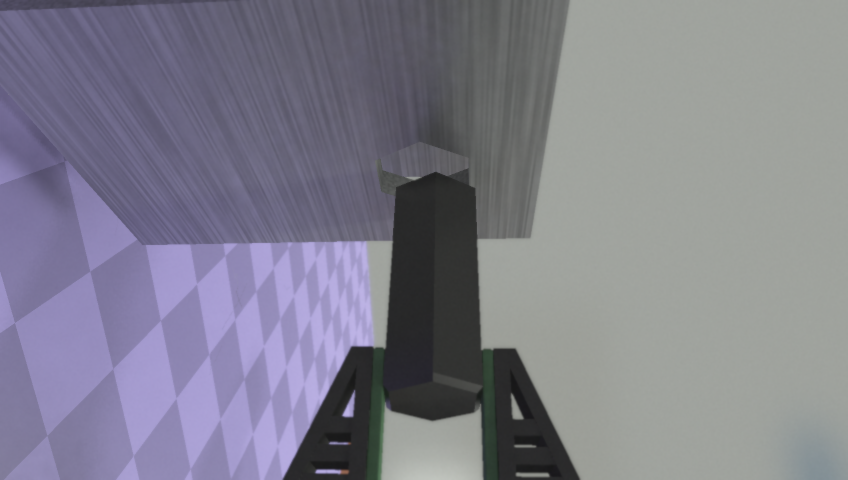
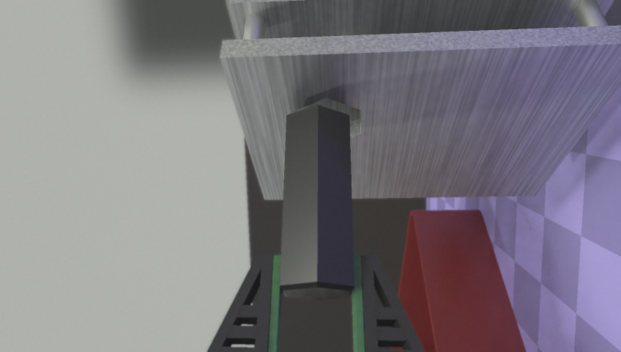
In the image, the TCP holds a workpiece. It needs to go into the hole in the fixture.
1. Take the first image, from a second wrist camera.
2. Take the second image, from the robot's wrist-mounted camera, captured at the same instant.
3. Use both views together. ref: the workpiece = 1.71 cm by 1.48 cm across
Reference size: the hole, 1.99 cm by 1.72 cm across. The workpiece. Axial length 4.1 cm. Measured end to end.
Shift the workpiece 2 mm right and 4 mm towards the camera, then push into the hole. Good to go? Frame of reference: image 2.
Not yet. That move goes the wrong way. Swing the workpiece's tail end 7 deg towards the camera, pivoting on its leading end. Turn it 3 deg counterclockwise, as seen from its tail end. Shift the workpiece 2 mm right and 4 mm away from the camera. Then slide it straight in.
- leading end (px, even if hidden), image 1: [435, 199]
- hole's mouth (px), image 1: [423, 175]
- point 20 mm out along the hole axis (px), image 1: [421, 268]
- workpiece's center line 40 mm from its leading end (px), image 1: [432, 394]
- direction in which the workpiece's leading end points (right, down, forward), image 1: [0.02, -0.79, 0.61]
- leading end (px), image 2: [317, 121]
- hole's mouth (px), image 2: [327, 123]
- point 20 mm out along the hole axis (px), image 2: [327, 192]
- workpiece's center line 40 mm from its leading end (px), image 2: [317, 288]
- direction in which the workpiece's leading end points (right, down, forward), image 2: [0.01, -0.91, 0.41]
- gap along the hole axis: 3 mm
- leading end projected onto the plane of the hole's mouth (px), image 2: [318, 113]
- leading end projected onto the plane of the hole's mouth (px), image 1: [435, 188]
